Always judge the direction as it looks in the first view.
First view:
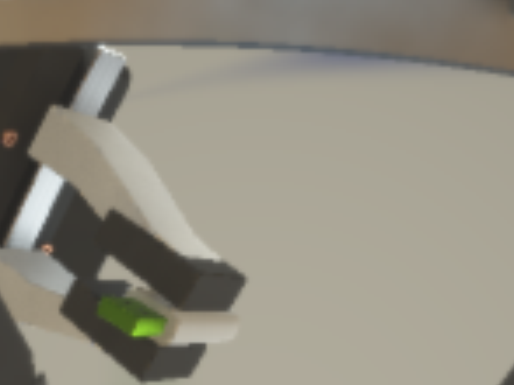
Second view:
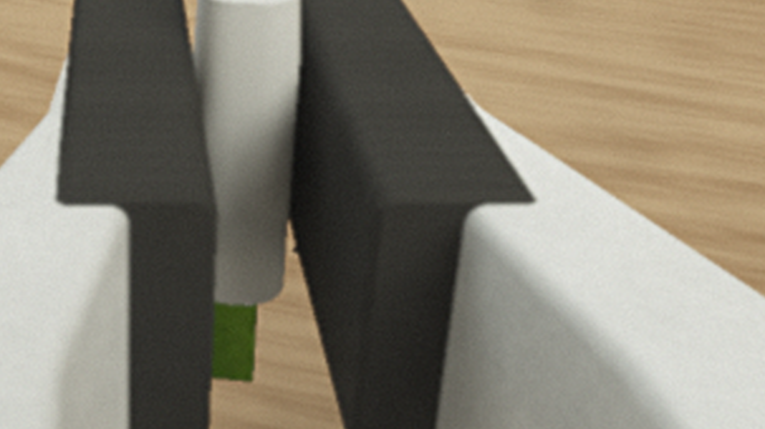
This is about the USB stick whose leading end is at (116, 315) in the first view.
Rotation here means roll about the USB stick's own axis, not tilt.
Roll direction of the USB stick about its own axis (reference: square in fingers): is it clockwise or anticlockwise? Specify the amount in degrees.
6° anticlockwise
